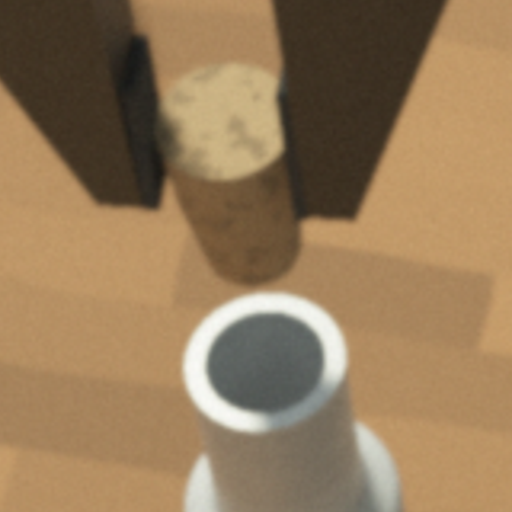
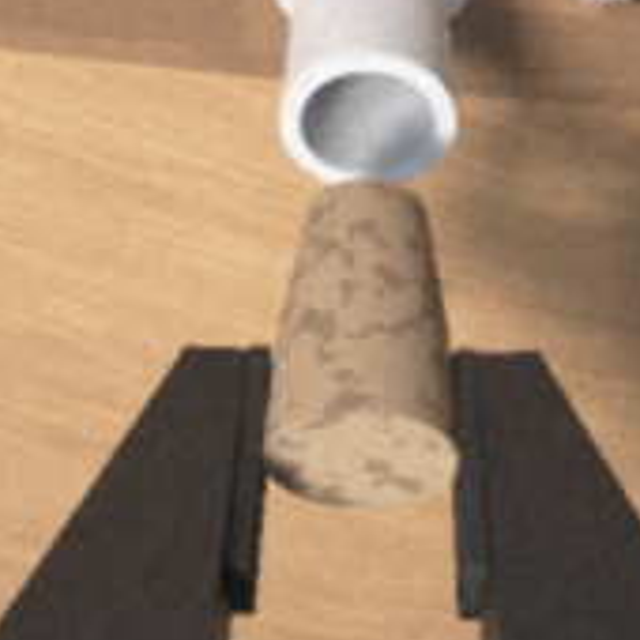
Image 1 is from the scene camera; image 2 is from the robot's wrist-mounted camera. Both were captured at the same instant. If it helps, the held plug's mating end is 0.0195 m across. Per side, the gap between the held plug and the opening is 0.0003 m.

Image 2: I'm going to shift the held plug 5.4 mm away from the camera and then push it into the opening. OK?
Not yet. Tilt the held plug's tail end 3° toward the camera, pivoting on its leading end. Then make that move, and guide it straight in.
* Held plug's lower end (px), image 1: (253, 245)
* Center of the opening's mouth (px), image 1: (265, 361)
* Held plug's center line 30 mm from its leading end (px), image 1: (229, 141)
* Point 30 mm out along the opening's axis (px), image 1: (244, 257)
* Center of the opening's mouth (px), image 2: (367, 125)
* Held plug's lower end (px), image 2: (366, 220)
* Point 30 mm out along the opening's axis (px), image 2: (364, 275)
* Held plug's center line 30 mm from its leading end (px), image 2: (360, 420)
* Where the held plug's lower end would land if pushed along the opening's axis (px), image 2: (369, 96)
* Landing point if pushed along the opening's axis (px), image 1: (271, 333)
